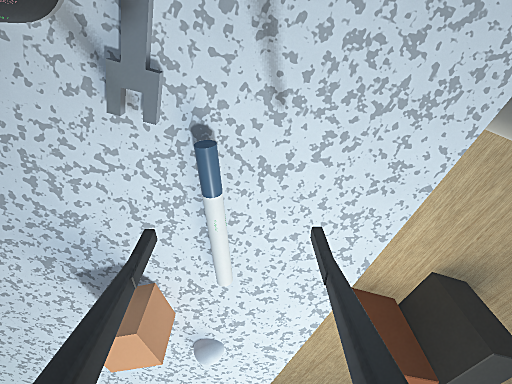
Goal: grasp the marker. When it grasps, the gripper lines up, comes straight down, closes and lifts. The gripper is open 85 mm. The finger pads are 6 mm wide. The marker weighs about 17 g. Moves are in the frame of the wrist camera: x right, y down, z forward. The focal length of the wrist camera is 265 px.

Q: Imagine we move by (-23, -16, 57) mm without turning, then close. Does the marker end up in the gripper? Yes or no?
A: No

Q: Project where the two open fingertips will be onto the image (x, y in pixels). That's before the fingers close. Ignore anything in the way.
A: (154, 202) and (265, 200)

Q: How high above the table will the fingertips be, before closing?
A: 14 mm

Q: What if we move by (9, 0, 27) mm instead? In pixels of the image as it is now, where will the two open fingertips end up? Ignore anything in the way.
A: (186, 227) and (316, 226)

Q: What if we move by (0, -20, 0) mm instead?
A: (156, 198) and (310, 196)

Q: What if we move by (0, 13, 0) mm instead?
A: (156, 257) and (310, 254)

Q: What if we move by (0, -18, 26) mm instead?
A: (171, 199) and (302, 198)
